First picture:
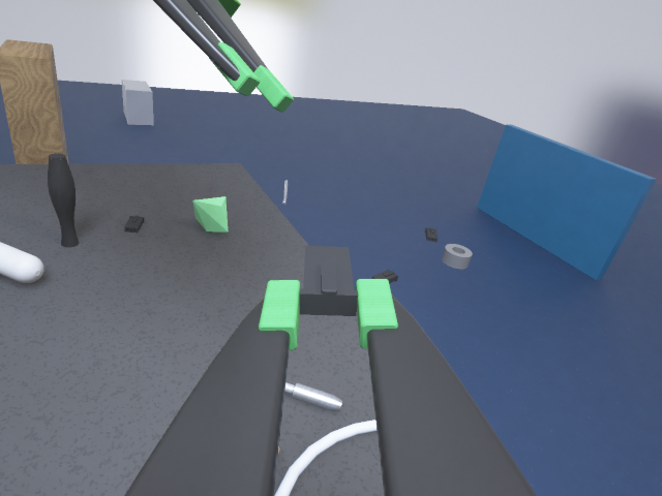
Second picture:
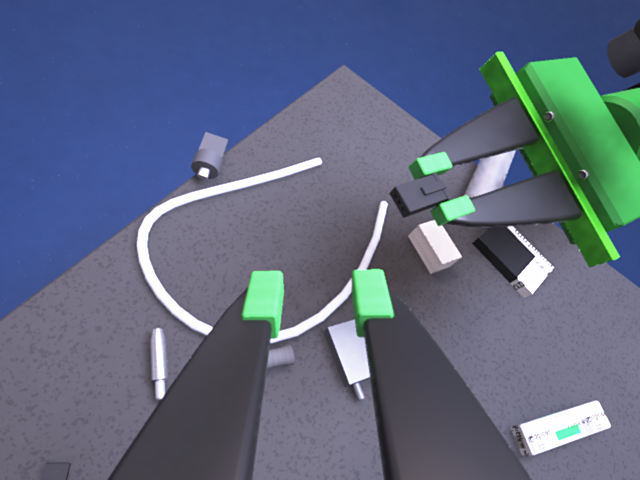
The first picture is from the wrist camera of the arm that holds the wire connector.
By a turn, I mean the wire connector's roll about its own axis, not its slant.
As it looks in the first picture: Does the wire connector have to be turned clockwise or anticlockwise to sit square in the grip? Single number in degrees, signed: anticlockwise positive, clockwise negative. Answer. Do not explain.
4
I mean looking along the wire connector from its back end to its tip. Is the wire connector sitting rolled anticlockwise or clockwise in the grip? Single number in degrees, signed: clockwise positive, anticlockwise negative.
4
